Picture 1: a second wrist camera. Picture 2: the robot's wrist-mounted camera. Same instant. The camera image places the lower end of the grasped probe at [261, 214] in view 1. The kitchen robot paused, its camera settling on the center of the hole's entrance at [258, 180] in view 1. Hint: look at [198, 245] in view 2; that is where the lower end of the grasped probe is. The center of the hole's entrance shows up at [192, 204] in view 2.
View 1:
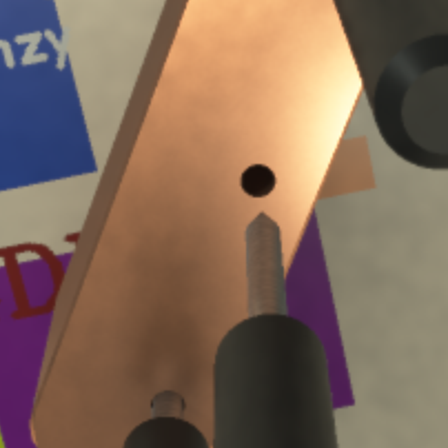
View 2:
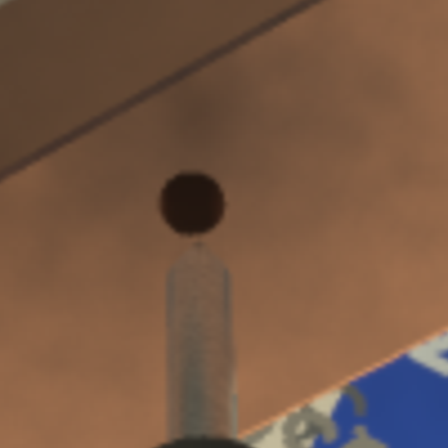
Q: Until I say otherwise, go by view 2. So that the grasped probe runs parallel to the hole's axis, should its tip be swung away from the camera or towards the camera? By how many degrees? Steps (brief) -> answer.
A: If it were straight, the grasped probe would be seen about 22° from end-on
It's seen about 22° from end-on
Its back end leans 22 - 22 = 0°
=> 0°
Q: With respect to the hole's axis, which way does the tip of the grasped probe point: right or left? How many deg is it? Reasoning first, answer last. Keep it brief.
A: Tip at [198, 245]
20 mm back along its center line: [201, 372]
If it were straight, that would be at [194, 373]
The difference has a component of 6.9 px right
At about 16.15 px/mm, that's 6.9 / 16.15 = 0.4 mm
Its back end leans asin(0.4 / 20) = 1° that way, so its tip points left
=> Left, 1°
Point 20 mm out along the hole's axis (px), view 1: [263, 237]
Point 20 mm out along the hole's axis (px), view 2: [187, 324]
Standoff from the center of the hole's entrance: 9.4 mm
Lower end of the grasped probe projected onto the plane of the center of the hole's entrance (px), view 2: [200, 191]
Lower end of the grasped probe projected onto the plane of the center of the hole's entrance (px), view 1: [259, 188]
